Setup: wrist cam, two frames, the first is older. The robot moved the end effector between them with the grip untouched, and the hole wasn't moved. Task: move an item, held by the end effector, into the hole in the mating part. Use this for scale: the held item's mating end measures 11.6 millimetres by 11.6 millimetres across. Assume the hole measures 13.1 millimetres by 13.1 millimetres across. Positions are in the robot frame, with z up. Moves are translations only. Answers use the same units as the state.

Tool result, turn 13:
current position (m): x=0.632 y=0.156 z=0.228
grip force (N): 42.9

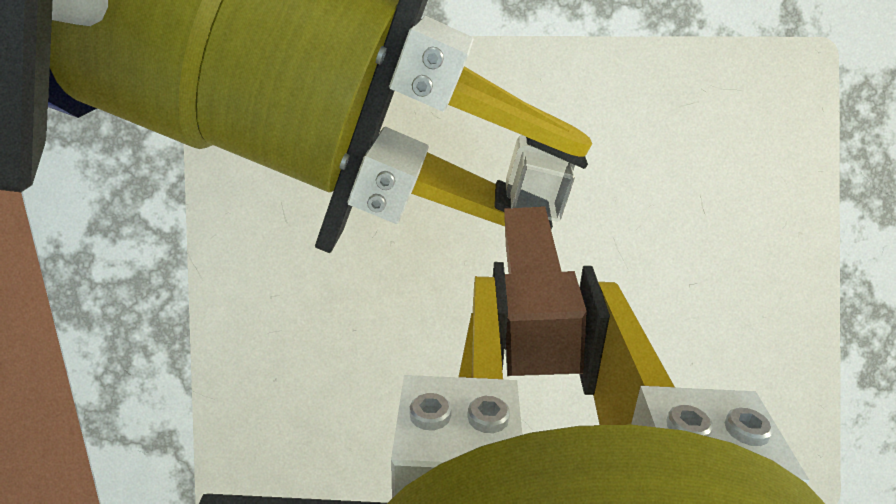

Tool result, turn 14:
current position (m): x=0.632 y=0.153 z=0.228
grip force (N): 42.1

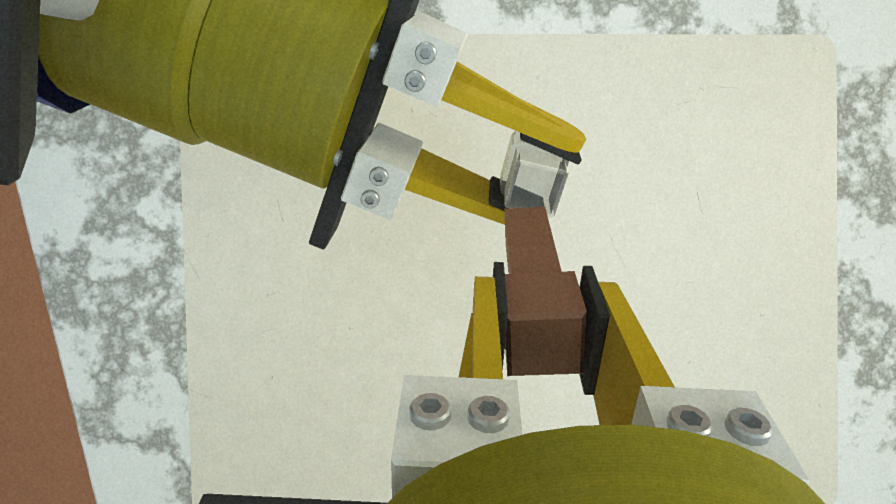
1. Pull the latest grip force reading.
42.1 N
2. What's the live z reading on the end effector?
0.228 m
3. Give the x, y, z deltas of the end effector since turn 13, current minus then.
x=0.000 y=-0.003 z=0.000
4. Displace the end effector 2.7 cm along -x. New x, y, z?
x=0.605 y=0.153 z=0.228
